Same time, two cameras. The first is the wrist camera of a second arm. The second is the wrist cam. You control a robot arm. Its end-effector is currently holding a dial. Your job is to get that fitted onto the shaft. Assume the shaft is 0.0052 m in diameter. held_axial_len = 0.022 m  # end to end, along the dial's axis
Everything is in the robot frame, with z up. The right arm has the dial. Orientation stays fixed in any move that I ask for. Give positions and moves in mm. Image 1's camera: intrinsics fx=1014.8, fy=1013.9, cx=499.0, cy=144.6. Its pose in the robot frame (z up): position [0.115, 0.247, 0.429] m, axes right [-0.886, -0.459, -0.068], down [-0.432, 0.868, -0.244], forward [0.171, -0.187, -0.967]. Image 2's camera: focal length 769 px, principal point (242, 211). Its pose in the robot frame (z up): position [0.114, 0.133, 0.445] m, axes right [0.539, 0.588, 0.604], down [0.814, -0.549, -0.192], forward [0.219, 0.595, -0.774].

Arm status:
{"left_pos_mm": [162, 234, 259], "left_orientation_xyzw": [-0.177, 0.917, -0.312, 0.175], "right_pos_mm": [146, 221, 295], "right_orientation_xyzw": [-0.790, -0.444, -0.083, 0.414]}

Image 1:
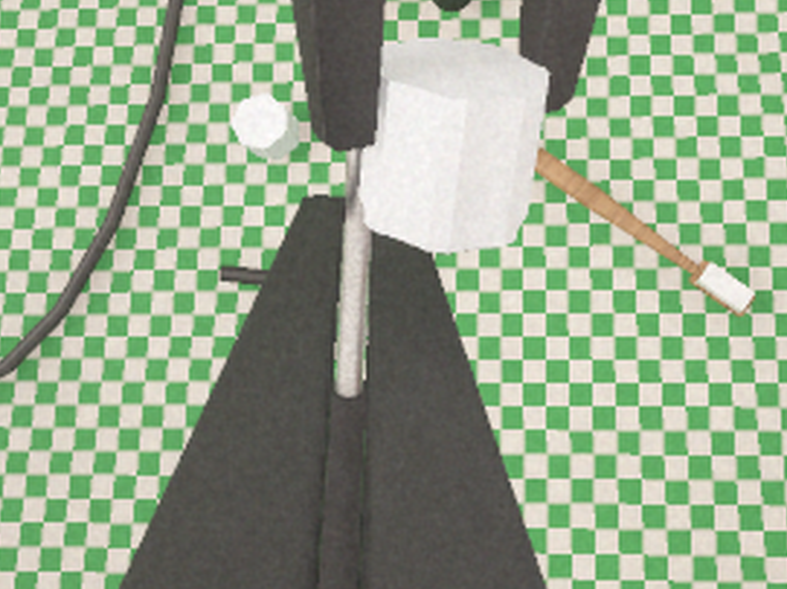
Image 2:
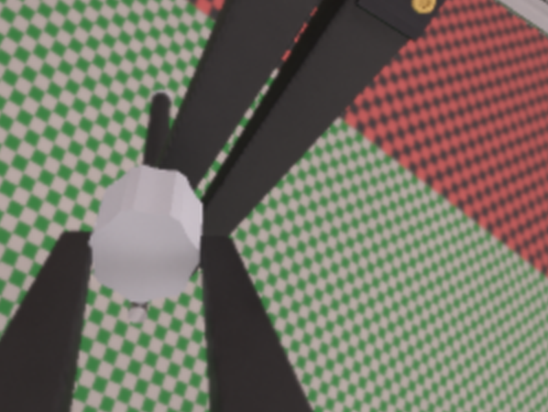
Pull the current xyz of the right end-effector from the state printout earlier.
[146, 221, 295]

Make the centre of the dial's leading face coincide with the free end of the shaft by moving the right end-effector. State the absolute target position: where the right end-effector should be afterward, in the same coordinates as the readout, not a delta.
[169, 212, 274]
